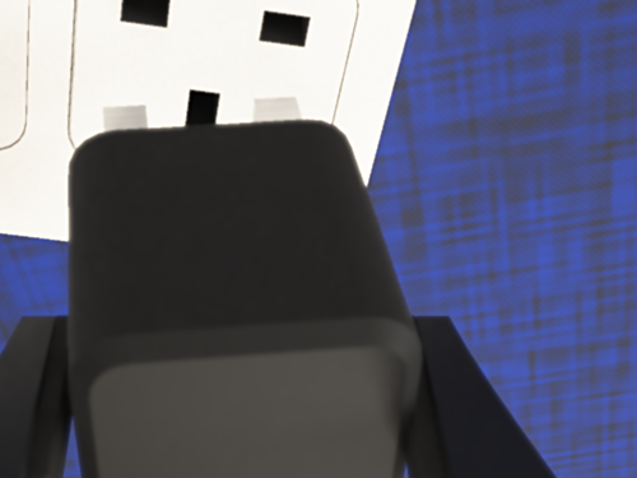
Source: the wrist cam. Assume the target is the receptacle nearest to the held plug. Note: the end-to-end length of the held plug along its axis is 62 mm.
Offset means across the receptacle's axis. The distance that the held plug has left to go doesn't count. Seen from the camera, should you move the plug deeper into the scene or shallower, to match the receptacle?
Shallower

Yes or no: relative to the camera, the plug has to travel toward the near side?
Yes

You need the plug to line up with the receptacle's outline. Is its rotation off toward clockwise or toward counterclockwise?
It's off toward counterclockwise.

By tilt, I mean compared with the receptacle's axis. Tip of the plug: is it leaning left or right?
Left.
